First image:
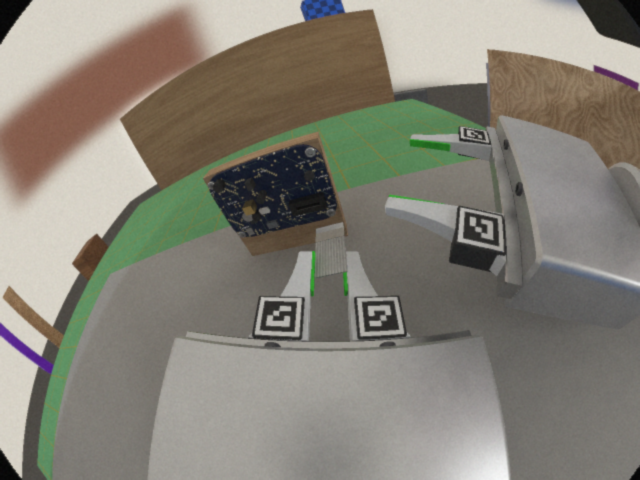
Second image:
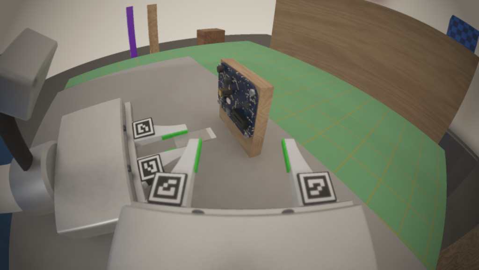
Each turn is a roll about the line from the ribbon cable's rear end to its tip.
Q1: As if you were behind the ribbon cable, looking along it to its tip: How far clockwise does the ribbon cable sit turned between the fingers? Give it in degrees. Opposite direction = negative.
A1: -18

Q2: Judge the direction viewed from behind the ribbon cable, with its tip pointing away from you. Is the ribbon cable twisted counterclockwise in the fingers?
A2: yes

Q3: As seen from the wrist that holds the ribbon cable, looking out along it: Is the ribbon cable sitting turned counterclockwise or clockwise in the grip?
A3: counterclockwise

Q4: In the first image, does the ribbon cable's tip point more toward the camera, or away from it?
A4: away

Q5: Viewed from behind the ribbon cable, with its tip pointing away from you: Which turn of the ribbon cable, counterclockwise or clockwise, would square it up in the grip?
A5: clockwise
